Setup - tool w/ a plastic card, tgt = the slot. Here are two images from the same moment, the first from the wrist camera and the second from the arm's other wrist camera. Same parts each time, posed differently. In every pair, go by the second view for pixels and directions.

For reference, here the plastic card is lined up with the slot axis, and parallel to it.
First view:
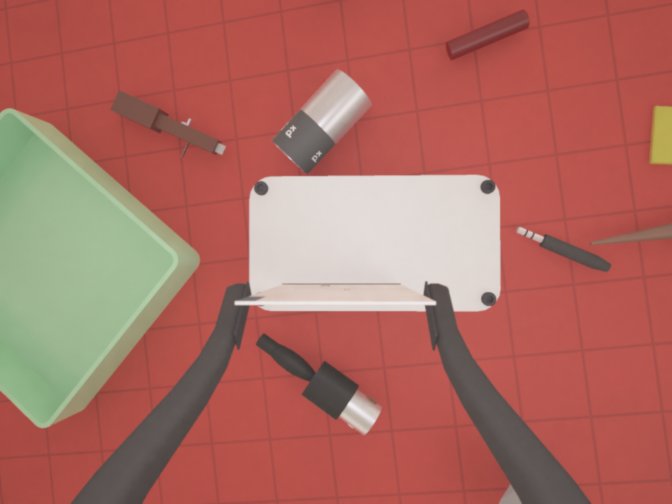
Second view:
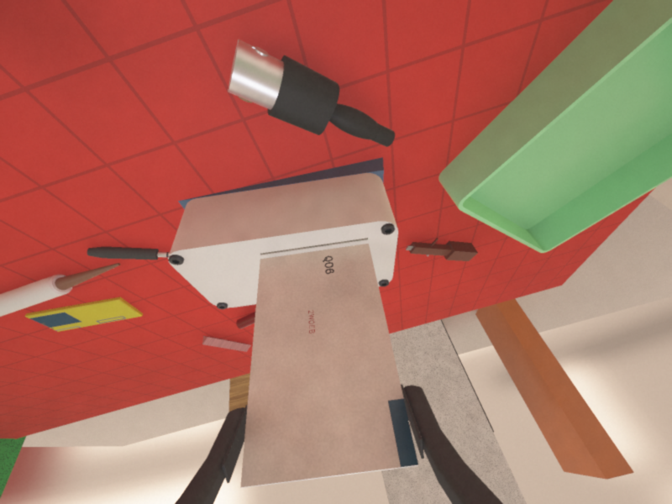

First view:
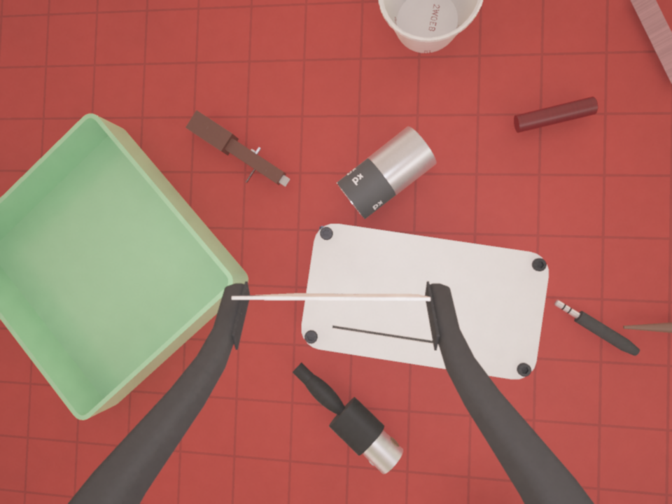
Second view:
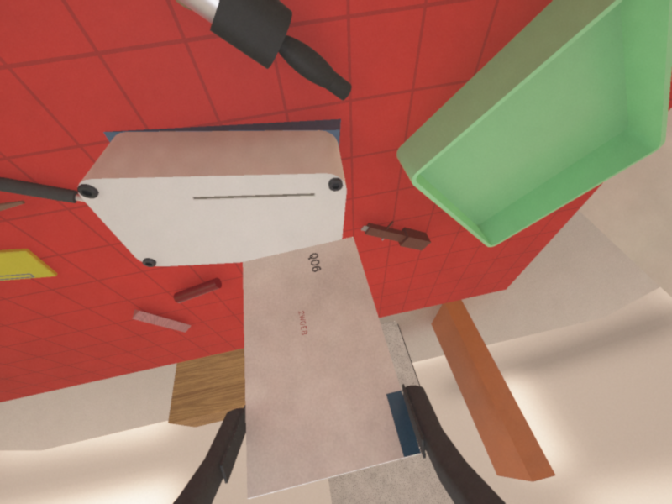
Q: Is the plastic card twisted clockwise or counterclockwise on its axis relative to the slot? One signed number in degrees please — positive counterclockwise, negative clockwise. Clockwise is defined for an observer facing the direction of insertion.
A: 9
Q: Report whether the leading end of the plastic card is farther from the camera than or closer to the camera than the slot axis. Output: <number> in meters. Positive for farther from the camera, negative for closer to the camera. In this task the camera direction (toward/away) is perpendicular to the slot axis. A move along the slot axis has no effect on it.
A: 0.016
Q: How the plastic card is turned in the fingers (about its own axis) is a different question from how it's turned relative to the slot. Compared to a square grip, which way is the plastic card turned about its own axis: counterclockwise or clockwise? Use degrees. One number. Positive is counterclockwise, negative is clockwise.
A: 0
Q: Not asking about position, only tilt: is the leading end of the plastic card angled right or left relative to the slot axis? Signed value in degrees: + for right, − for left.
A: -7
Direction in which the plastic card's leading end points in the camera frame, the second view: [-0.21, -0.81, 0.55]

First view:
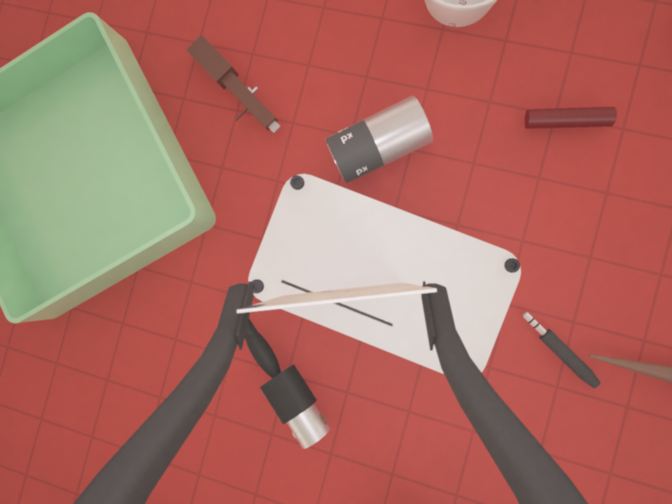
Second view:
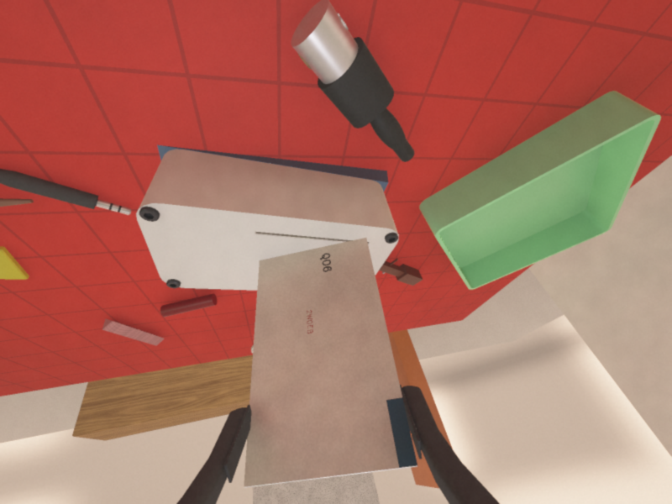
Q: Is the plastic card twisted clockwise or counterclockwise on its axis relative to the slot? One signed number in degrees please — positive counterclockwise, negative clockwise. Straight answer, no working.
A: 28
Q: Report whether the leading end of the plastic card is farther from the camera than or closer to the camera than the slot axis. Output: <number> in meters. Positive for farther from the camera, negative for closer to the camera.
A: 0.006
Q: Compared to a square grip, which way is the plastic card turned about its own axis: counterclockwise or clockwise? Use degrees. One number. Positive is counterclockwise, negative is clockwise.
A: 6
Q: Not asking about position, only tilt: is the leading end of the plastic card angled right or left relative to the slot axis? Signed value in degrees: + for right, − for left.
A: 0
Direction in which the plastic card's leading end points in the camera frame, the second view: [-0.11, -0.81, 0.58]

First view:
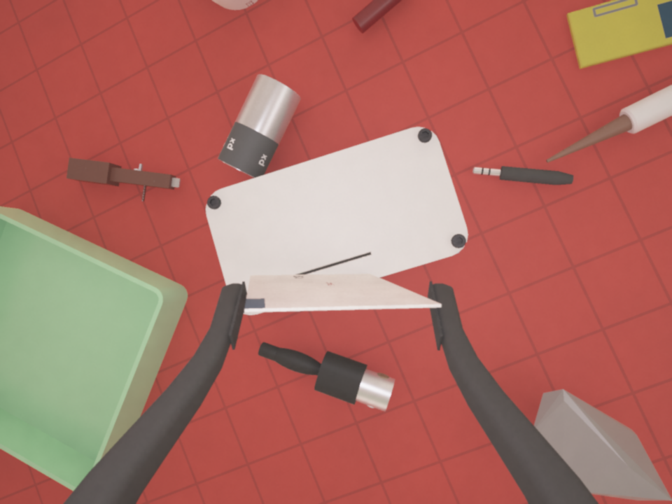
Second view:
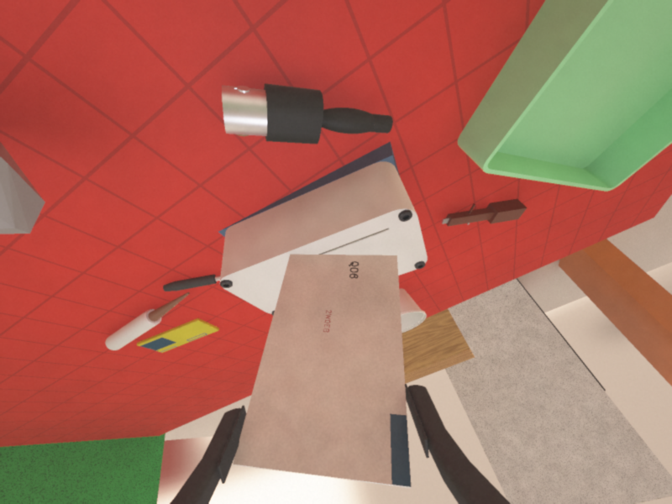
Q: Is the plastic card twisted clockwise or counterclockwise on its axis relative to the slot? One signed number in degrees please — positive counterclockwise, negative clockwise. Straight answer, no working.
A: -17
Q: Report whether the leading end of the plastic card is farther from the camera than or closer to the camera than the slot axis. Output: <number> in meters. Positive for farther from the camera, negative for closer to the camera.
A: -0.002
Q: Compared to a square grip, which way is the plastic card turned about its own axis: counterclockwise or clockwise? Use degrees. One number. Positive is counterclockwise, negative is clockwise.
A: 0
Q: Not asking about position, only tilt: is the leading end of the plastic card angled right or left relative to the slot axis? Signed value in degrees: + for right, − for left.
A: 14
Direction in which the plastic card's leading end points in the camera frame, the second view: [0.10, -0.76, 0.64]

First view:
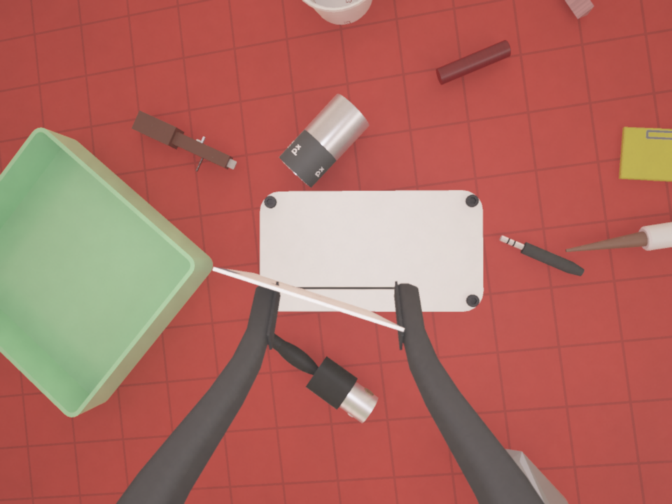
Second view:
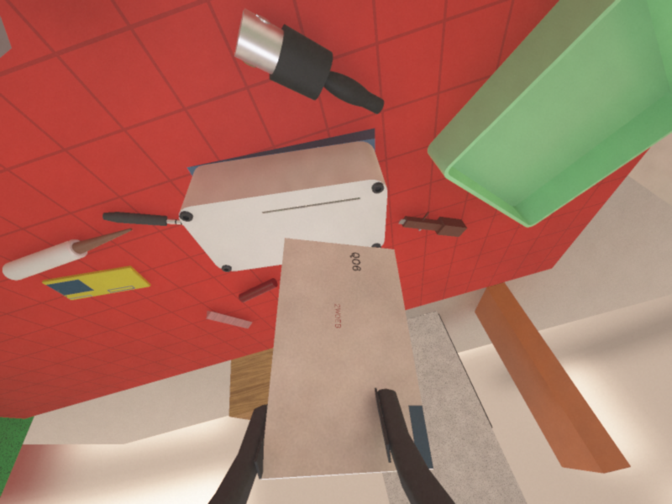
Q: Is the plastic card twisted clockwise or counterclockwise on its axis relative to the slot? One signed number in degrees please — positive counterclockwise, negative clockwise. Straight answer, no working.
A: -18
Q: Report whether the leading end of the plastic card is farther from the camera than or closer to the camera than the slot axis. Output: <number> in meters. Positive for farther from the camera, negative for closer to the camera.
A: -0.001
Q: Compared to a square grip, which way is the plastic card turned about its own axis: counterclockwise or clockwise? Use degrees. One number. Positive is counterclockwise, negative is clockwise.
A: -18
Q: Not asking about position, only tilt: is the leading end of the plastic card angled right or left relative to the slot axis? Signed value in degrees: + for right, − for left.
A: 4
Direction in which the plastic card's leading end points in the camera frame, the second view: [-0.03, -0.83, 0.56]
